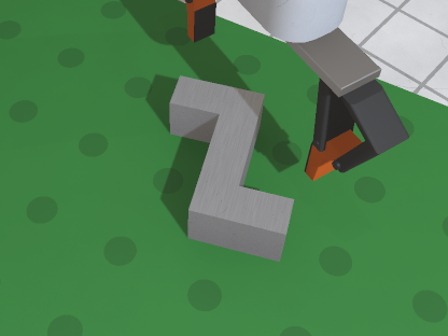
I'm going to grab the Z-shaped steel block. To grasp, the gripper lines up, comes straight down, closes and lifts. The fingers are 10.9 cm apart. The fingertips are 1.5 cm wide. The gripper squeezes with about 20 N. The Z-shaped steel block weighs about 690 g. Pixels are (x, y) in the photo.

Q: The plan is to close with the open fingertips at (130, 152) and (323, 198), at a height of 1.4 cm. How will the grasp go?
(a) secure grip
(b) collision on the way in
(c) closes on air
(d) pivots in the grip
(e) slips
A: a
